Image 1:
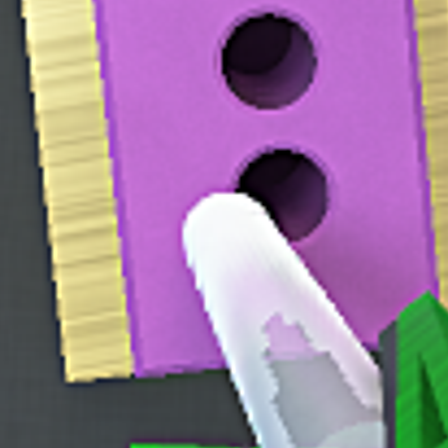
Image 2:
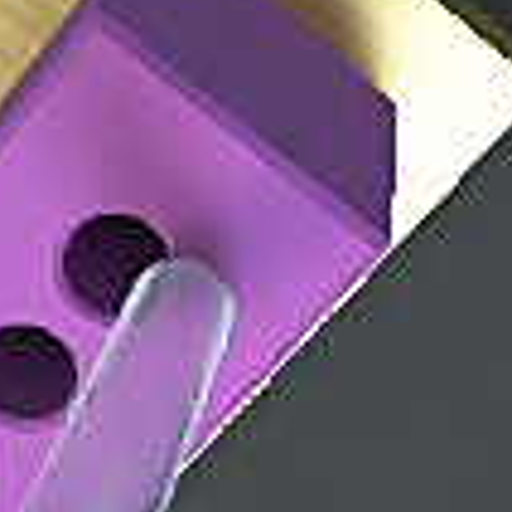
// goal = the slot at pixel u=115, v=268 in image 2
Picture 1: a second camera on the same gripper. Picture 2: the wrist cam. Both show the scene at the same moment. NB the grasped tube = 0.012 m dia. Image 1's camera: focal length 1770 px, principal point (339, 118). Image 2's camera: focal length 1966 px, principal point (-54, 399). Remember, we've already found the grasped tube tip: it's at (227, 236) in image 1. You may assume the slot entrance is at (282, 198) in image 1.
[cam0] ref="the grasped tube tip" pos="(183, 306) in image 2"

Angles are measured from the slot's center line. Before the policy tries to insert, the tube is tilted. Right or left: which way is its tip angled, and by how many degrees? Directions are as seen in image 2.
Right, 3.4 degrees

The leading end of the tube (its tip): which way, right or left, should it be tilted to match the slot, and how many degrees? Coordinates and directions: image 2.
Left, 3.4°

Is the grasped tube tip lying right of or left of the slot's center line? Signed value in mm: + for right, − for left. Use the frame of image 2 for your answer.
9

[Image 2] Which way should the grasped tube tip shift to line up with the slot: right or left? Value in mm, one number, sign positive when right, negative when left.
-9

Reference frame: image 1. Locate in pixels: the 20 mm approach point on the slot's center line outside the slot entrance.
(293, 225)

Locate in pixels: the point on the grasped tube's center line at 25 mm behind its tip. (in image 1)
(247, 274)

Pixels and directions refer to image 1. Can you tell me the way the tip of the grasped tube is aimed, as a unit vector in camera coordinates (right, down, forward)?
[-0.16, -0.11, 0.98]

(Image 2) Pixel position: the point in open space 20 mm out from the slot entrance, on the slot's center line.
(90, 338)

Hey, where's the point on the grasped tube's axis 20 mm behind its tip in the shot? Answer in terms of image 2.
(154, 373)

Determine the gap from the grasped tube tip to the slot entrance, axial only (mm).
5

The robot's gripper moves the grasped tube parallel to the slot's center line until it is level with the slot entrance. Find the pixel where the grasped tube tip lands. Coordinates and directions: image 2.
(187, 289)

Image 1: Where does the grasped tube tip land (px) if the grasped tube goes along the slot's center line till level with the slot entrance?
(225, 230)
